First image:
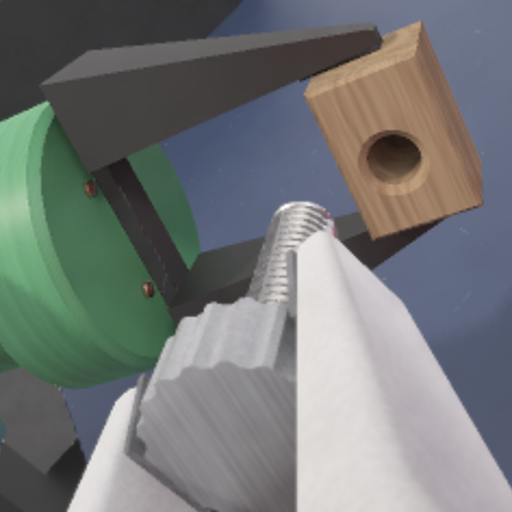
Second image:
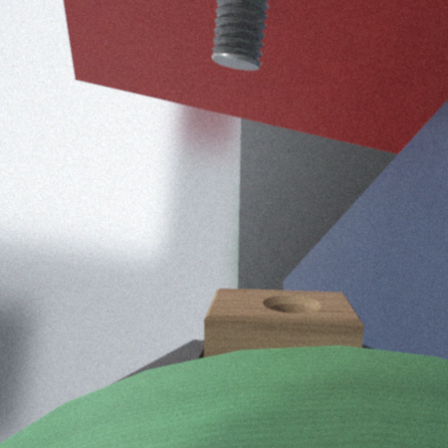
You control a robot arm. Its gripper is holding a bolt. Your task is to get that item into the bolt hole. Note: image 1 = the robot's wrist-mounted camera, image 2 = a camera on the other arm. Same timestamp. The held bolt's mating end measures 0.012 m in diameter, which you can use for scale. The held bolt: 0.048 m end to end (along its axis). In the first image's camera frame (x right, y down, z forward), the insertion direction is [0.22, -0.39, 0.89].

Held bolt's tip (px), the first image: (303, 228)
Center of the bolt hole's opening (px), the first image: (393, 163)
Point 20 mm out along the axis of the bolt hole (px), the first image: (387, 199)
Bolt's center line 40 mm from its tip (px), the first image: (260, 399)
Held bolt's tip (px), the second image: (236, 64)
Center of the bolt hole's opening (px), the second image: (291, 303)
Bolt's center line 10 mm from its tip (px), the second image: (241, 15)
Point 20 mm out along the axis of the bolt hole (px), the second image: (295, 235)
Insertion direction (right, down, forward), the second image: [-0.04, 0.96, 0.29]
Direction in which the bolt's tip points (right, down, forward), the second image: [-0.15, 0.94, 0.31]
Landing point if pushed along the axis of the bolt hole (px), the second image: (233, 307)
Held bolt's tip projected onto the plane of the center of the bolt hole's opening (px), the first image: (346, 109)
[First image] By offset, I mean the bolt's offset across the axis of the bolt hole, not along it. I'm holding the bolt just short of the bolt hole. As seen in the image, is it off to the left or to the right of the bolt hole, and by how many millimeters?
To the left, 13.9 mm
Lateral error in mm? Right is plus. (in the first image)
-13.9 mm
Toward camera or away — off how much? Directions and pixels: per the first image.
10.4 mm toward the camera.
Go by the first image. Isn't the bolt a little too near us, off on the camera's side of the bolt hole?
Yes
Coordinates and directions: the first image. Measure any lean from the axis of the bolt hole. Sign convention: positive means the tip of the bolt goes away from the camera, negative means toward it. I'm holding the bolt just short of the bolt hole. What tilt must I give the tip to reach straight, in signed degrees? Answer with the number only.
6
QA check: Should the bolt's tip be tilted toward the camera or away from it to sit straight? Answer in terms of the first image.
The tip should be tilted 6° away from the camera.
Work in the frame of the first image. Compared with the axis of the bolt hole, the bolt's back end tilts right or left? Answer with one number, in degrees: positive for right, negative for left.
+3
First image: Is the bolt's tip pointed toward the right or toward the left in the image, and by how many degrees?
Toward the left, 3°
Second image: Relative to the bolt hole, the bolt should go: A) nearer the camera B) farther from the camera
B
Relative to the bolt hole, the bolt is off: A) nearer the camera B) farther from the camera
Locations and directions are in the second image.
A
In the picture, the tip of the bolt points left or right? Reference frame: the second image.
left
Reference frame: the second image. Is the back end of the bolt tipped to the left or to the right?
right
